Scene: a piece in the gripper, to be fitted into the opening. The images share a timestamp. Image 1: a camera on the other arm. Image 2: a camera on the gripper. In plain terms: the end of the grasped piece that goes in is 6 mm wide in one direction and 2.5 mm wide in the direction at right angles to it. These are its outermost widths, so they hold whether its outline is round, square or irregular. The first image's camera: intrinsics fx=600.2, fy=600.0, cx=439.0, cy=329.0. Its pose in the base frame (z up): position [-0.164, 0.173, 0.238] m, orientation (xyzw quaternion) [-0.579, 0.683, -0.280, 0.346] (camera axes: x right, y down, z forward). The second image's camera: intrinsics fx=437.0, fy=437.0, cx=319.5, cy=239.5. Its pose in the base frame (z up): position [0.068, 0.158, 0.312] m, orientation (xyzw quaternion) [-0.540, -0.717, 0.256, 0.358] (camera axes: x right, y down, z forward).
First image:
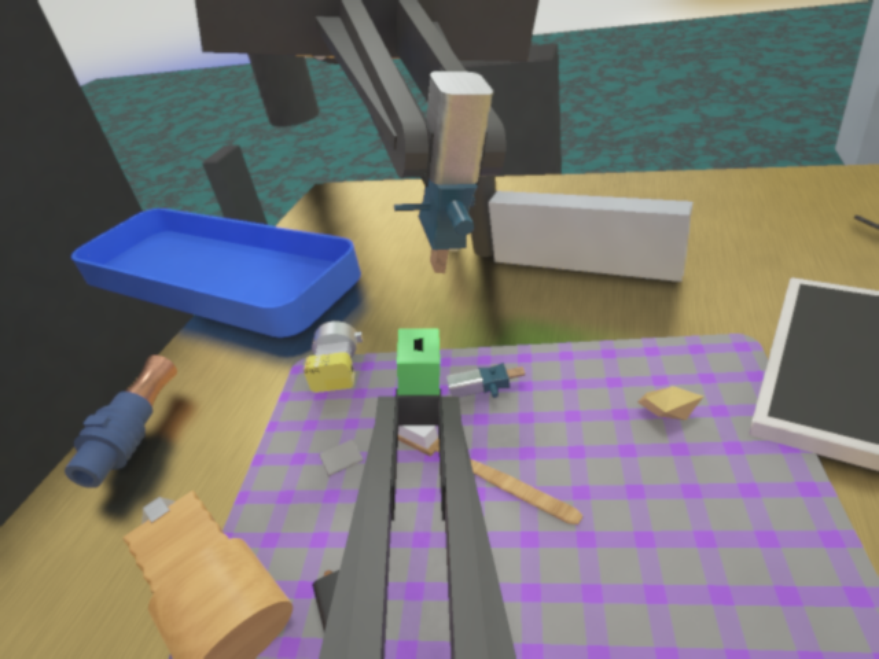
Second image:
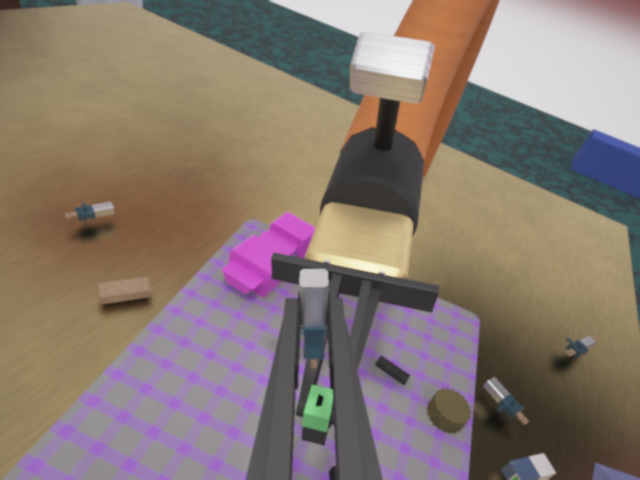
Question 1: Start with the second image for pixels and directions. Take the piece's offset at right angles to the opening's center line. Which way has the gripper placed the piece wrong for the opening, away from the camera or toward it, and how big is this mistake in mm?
Away from the camera, 1 mm.

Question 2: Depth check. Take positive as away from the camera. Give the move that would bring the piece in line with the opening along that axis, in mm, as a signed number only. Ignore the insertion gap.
-1

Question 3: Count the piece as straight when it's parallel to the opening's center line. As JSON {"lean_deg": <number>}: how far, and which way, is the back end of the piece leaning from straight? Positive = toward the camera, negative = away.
{"lean_deg": -6}

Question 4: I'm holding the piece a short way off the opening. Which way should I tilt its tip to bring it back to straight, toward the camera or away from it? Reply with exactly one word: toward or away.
away

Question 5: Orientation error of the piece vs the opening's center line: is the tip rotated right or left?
Right

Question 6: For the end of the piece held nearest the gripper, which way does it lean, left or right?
left

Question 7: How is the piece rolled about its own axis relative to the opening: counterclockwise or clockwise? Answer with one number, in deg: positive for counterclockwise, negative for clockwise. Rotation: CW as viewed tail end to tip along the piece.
13
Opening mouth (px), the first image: [418, 344]
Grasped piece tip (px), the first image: [436, 266]
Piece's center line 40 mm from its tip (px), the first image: [459, 97]
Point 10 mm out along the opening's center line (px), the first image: [418, 313]
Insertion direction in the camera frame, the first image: [-0.02, 0.80, 0.60]
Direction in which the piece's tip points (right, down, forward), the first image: [-0.11, 0.74, 0.66]
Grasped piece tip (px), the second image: [314, 363]
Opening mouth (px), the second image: [319, 400]
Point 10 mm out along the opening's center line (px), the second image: [321, 387]
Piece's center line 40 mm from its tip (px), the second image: [313, 284]
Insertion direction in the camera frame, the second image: [-0.07, 0.79, 0.61]
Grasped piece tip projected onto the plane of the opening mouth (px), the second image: [310, 396]
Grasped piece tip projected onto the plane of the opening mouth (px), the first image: [435, 346]

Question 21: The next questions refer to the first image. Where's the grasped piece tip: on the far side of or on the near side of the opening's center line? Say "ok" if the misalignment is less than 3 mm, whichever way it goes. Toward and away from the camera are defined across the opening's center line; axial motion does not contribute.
ok

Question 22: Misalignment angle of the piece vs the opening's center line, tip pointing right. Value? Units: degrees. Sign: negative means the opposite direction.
-5

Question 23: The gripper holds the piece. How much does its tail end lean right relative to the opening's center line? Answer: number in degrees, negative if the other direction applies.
5
